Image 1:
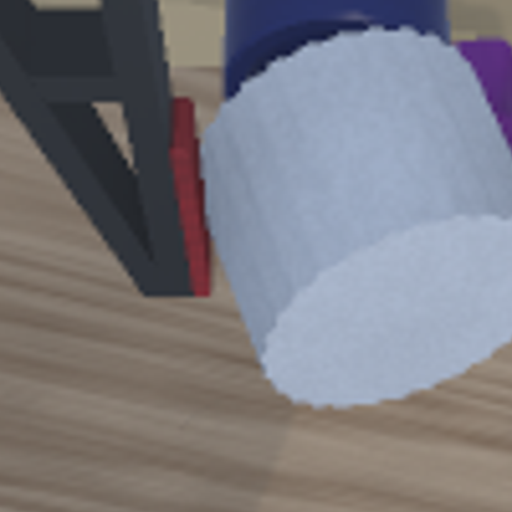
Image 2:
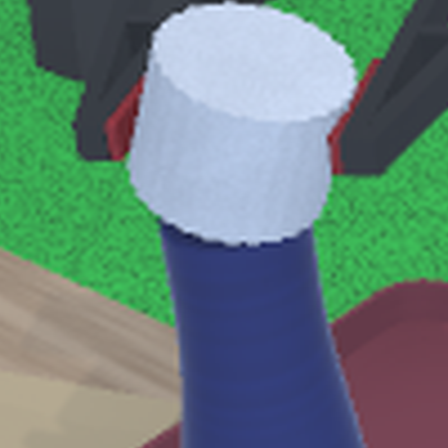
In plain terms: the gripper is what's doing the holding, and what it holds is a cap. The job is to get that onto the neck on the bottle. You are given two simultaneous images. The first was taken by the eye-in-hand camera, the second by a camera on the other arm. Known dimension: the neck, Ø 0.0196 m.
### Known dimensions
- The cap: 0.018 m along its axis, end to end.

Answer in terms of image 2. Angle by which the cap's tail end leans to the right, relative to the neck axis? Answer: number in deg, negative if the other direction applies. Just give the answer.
18

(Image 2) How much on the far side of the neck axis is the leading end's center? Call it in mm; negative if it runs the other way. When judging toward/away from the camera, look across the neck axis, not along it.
-0.2

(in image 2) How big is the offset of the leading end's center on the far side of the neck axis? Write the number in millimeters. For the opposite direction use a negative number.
-0.2

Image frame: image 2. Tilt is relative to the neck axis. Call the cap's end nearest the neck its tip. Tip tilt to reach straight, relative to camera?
8° toward the camera.

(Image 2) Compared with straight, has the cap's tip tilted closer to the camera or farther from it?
Farther from the camera.
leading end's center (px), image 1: (336, 140)
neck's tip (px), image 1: (336, 95)
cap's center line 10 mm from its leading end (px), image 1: (375, 234)
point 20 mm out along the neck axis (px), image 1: (335, 298)
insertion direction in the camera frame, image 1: [0.00, -0.94, 0.34]
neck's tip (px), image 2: (233, 207)
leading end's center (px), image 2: (227, 179)
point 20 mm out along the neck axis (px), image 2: (211, 70)
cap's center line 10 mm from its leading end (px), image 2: (242, 115)
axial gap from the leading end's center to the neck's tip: 4.4 mm
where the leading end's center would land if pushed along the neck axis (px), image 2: (232, 208)
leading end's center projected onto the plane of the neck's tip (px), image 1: (336, 97)
